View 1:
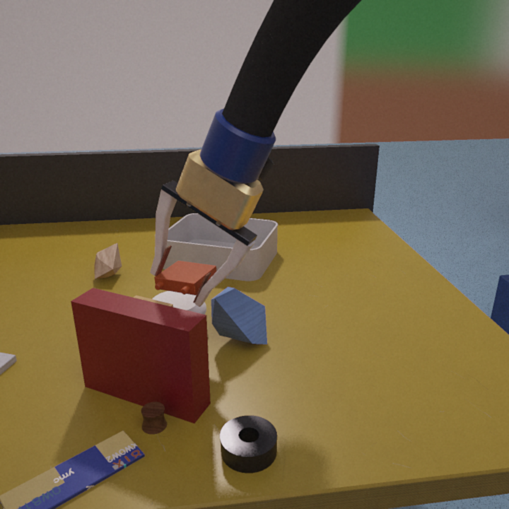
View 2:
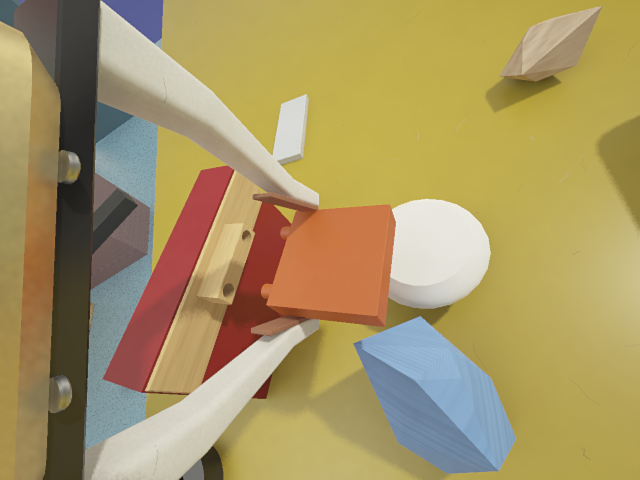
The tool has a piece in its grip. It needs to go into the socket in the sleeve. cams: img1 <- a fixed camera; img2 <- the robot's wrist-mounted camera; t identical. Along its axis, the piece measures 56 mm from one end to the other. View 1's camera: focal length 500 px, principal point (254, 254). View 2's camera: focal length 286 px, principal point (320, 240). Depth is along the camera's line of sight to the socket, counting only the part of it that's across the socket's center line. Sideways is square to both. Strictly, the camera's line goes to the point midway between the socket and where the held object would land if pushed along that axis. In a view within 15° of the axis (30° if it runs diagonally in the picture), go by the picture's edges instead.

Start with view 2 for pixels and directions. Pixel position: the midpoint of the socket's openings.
(238, 262)
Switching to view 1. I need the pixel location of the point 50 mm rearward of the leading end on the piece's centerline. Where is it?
(195, 270)
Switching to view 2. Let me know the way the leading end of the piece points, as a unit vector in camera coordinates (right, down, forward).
[-0.90, 0.02, 0.44]
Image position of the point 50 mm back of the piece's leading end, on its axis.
(374, 262)
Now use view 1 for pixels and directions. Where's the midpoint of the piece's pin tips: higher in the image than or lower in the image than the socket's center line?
higher
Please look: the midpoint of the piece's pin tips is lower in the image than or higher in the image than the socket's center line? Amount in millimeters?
higher, 2.8 mm
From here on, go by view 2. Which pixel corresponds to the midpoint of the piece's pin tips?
(274, 260)
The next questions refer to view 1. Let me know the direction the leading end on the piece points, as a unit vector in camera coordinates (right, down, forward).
[-0.41, 0.36, -0.84]
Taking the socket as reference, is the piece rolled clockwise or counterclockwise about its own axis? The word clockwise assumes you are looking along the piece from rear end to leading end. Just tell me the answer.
clockwise
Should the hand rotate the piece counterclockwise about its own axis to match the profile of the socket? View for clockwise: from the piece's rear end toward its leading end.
yes
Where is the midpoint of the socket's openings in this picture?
(155, 304)
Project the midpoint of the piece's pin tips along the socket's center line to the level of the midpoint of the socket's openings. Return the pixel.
(154, 301)
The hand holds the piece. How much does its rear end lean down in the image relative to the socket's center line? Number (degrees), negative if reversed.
0
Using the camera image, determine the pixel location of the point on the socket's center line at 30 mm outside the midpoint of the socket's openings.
(172, 291)
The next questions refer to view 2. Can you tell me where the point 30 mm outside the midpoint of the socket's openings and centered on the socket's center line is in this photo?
(284, 263)
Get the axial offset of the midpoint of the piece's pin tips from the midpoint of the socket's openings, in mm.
26.5 mm
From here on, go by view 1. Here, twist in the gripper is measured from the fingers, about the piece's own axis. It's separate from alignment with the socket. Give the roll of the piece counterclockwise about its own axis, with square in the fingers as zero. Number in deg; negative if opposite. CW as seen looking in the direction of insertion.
-29
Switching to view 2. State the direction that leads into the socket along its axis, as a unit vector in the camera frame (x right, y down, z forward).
[-0.90, 0.02, 0.44]
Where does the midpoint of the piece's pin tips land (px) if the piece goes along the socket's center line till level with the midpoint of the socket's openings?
(233, 260)
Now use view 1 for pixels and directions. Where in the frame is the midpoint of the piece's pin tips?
(169, 289)
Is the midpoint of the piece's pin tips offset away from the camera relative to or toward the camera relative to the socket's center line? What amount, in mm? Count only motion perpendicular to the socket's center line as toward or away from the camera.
toward, 2.7 mm
